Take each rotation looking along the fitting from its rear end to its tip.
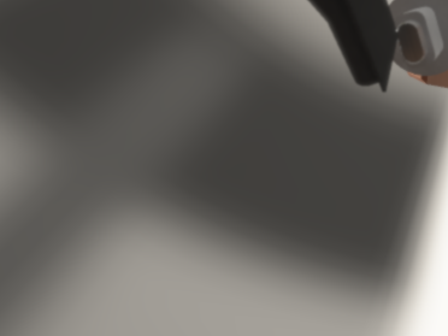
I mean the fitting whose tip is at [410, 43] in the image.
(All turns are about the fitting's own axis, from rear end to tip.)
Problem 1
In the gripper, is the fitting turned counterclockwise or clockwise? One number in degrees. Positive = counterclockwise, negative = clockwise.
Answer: -24
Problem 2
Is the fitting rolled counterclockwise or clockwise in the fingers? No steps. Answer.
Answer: clockwise
